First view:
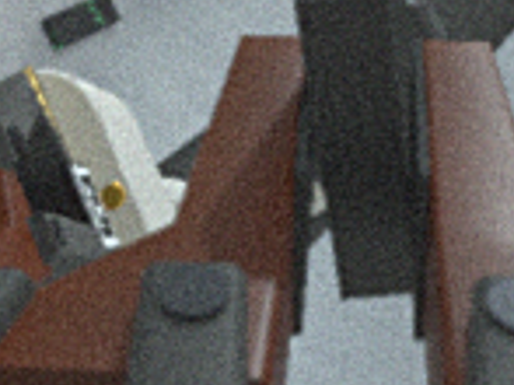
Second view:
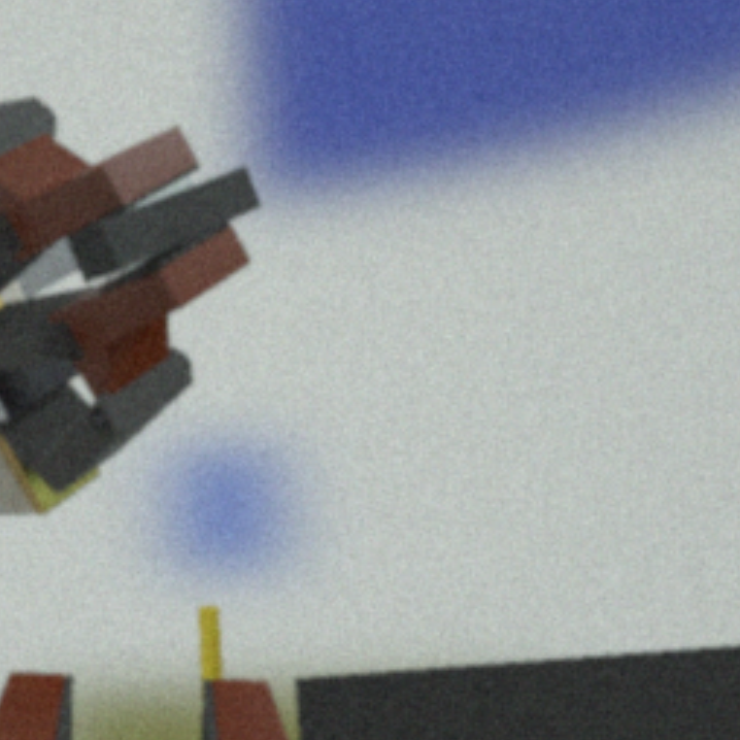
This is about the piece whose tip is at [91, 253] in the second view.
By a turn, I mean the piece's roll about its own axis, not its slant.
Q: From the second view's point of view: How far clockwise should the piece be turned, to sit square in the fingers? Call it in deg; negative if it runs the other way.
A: -4

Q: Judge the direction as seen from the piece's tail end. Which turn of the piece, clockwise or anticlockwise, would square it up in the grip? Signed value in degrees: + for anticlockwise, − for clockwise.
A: -4
